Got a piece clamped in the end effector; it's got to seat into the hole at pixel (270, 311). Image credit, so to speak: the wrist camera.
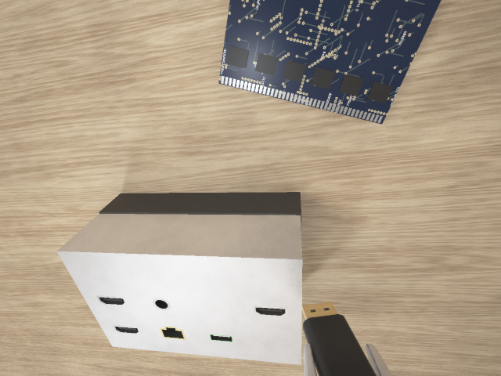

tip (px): x=316, y=306
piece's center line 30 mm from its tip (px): x=344, y=370
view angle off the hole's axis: 54 degrees
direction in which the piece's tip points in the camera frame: [-0.10, -0.33, 0.94]
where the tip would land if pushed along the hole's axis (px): x=316, y=302
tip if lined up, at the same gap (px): x=270, y=315
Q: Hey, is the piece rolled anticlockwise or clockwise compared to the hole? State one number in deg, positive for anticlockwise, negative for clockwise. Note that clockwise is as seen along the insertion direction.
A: -1
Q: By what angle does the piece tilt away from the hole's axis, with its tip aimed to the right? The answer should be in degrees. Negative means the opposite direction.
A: -14
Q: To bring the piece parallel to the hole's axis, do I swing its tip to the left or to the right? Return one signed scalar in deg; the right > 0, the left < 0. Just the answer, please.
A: 14
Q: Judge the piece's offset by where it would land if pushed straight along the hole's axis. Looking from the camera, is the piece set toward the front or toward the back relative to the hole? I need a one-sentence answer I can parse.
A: It is set toward the front.
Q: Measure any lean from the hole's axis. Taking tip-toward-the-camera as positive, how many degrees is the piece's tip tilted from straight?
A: -9 degrees
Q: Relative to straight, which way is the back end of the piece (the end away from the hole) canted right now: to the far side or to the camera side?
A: Camera side
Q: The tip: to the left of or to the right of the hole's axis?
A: right
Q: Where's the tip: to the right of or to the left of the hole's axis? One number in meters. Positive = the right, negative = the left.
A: 0.022
